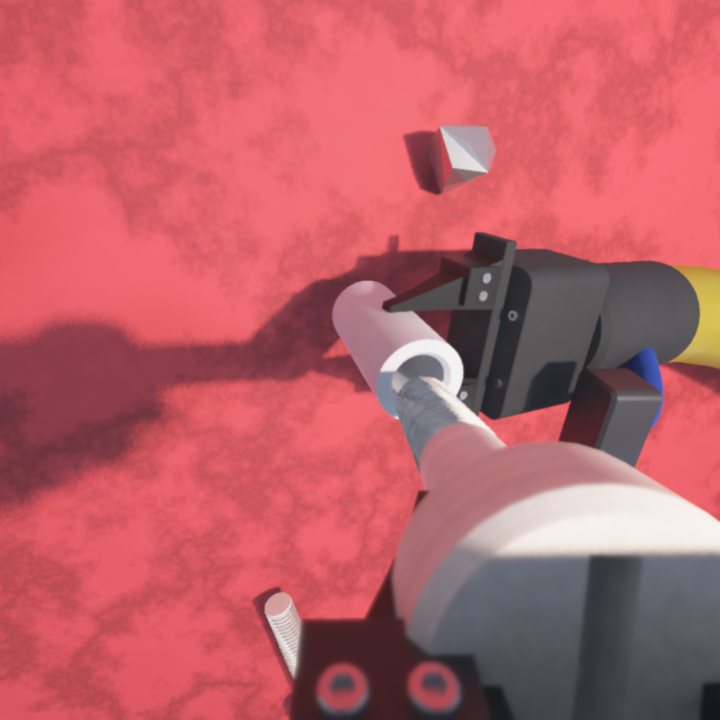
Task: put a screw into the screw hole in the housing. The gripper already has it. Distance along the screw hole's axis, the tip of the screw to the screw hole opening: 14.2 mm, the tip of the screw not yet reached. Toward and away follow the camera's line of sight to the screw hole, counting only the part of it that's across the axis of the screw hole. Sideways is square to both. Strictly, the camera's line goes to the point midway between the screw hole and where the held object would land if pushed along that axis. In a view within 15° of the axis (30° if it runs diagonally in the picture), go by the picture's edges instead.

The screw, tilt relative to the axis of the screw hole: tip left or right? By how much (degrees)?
1° right
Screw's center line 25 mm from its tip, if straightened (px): (454, 444)
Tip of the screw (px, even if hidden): (422, 403)
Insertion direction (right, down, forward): [-0.25, -0.42, 0.87]
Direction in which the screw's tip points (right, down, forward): [0.00, -0.13, 0.99]

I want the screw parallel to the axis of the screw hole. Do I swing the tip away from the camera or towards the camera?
Towards
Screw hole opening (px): (420, 382)
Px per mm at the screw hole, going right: 2.6
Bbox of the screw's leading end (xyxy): [397, 377, 448, 427]
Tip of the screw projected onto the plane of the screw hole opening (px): (408, 384)
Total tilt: 24°
